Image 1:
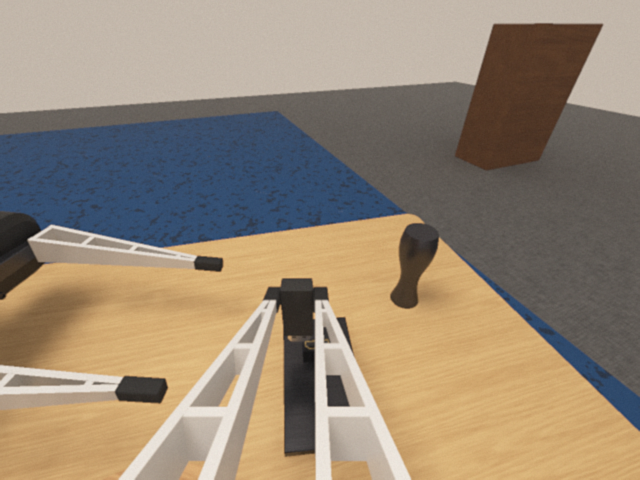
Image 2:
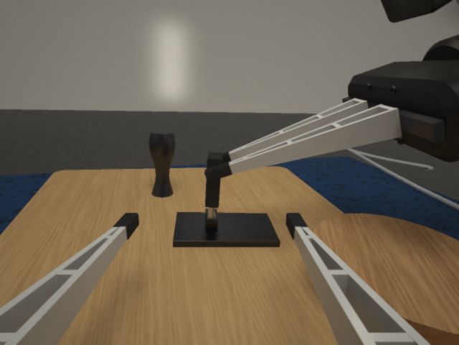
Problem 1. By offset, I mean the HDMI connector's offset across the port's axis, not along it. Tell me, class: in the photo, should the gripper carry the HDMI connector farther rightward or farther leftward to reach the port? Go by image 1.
It should carry it farther rightward.

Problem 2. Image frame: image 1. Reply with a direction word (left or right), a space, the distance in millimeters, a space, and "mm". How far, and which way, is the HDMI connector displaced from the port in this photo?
left 11.1 mm

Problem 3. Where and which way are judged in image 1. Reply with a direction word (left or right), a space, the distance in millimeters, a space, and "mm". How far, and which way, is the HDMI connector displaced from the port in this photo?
left 11.1 mm

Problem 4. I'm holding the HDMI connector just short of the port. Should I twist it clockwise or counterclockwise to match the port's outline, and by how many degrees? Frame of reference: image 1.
Counterclockwise, 5 degrees.

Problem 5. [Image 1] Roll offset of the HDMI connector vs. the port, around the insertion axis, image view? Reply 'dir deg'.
cw 5
